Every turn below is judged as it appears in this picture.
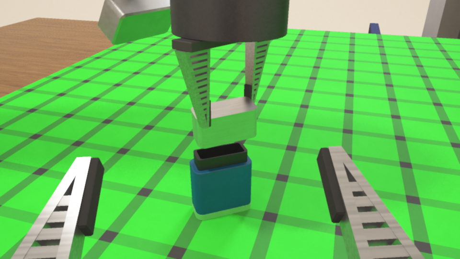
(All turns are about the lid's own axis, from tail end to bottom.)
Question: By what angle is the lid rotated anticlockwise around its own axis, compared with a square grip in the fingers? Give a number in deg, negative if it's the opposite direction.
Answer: -31
